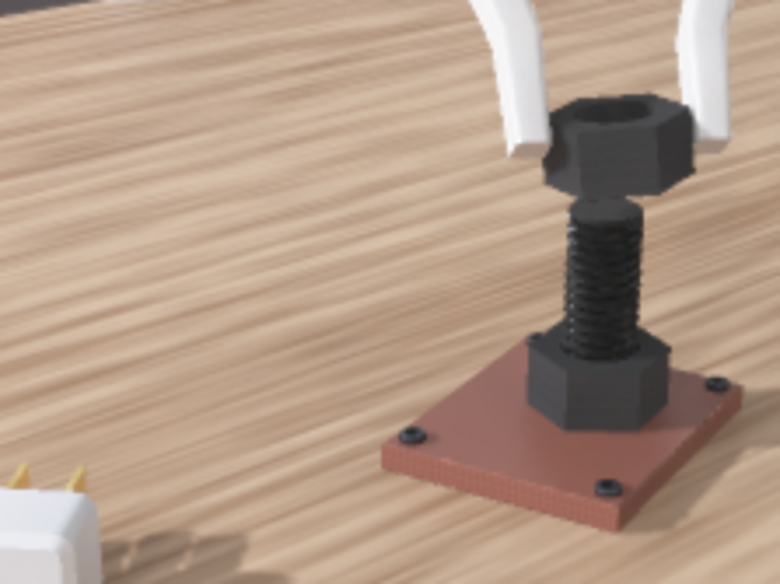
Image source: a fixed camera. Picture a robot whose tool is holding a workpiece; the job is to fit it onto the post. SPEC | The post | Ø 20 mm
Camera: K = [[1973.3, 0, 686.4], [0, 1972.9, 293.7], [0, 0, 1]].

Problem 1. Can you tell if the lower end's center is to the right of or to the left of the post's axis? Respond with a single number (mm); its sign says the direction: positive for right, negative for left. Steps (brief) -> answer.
Lower end at (620, 179), post at (606, 207)
Gap along the axis ≈ 11.1 mm
Pushed straight on, it lands at (618, 221)
Its miss has a component of 12.5 px right
Scale that way ≈ 4.03 px/mm
Offset = 12.5 / 4.03 = 3.1 mm
Answer: 3.1

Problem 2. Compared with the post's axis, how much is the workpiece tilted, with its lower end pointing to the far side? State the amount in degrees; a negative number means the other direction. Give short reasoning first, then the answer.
If it were straight, the workpiece would be seen about 70° from end-on
It's seen about 74° from end-on
Its tail end leans 74 - 70 = 4° to the far side, so its lower end points to the near side
Answer: -4

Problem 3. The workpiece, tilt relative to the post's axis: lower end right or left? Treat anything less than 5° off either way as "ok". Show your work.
Lower end at (620, 179)
10 mm back along its center line: (617, 140)
If it were straight, that would be at (622, 140)
The difference has a component of 5.0 px left
At about 4.13 px/mm, that's 5.0 / 4.13 = 1.2 mm
Its tail end leans asin(1.2 / 10) = 7° that way, so its lower end points right
Answer: Right
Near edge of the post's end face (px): (605, 220)
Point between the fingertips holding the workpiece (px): (621, 148)
